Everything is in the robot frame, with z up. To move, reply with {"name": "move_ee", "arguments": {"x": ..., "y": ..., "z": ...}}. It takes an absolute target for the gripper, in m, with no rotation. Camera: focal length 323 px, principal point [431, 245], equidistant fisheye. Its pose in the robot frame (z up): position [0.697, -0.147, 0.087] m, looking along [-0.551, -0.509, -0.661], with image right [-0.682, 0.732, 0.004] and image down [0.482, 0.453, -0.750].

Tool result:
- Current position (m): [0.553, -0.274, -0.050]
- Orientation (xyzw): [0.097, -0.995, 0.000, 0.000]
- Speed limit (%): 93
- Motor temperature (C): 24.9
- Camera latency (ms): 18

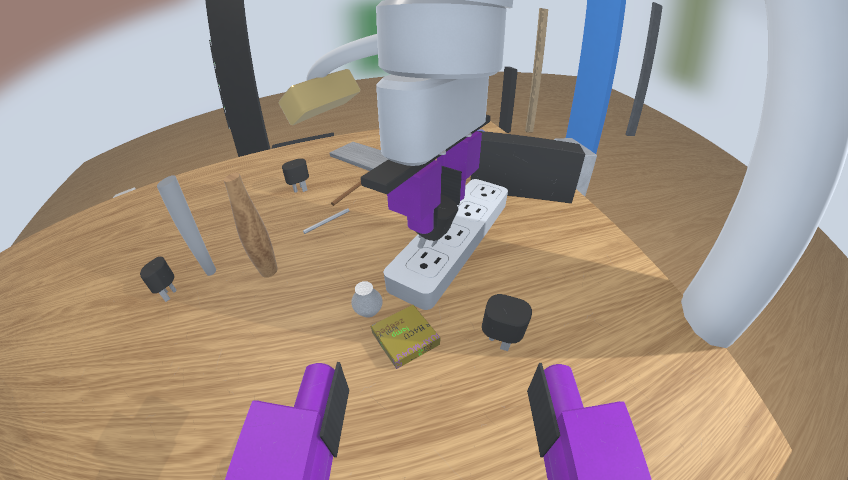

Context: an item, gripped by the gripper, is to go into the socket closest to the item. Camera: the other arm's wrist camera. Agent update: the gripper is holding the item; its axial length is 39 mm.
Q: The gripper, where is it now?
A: [0.553, -0.274, -0.050]
